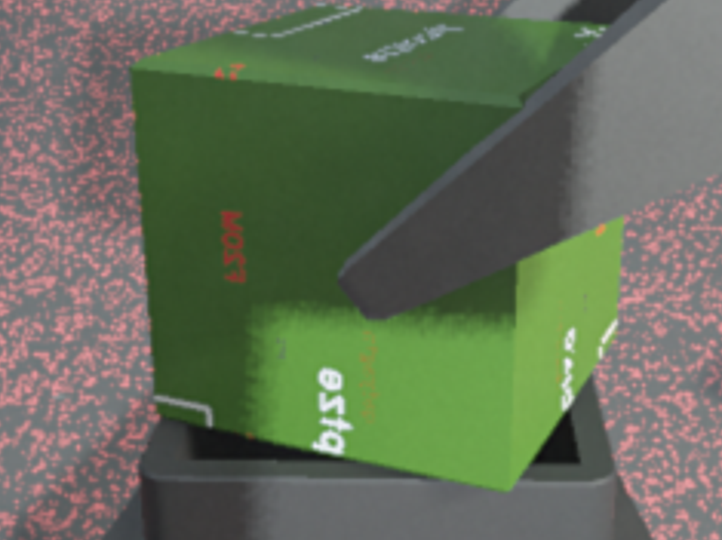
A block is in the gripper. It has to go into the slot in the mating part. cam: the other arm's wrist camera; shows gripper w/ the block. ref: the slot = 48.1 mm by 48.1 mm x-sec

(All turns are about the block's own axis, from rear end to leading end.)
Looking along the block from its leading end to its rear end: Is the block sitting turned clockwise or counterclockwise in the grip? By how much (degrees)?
22 deg counterclockwise
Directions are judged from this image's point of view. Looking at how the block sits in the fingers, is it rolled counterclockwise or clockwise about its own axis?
clockwise
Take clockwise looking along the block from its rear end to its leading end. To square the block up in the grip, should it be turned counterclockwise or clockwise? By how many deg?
22 deg counterclockwise
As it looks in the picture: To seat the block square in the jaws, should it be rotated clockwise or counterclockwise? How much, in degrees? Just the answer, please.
22 deg counterclockwise
